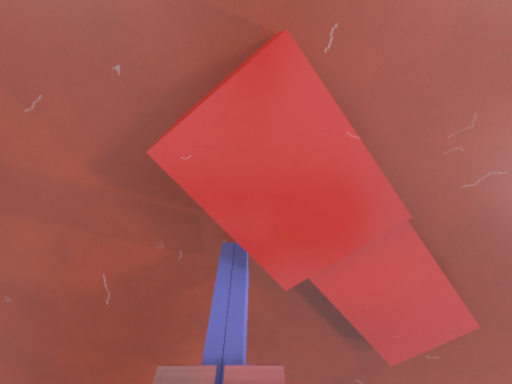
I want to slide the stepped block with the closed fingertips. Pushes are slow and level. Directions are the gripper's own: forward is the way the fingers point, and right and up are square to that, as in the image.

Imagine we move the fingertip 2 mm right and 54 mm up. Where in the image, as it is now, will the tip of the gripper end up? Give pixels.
(235, 146)

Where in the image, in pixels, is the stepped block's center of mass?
(324, 213)

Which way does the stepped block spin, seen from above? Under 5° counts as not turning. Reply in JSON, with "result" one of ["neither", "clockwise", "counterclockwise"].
{"result": "clockwise"}
